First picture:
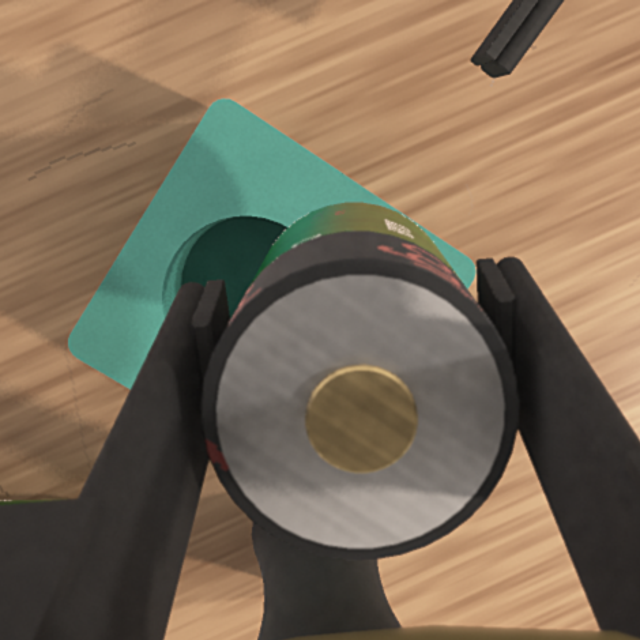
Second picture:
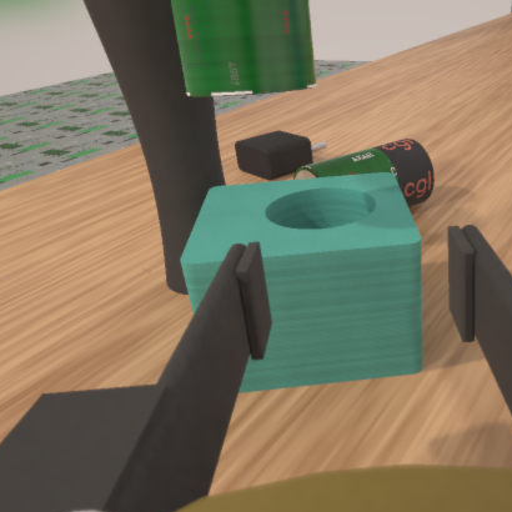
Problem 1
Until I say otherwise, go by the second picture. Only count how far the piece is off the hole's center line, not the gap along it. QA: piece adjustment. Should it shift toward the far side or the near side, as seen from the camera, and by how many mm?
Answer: Far side, 12.6 mm

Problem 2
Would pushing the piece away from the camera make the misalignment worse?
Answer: No

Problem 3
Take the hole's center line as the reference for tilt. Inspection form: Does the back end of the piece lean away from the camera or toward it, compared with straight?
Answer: The back end leans 7° away from the camera.

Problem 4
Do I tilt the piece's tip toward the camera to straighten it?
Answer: No.

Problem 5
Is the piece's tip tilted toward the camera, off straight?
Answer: Yes.

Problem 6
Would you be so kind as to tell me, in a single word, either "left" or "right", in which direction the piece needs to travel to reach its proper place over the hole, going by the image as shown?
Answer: right
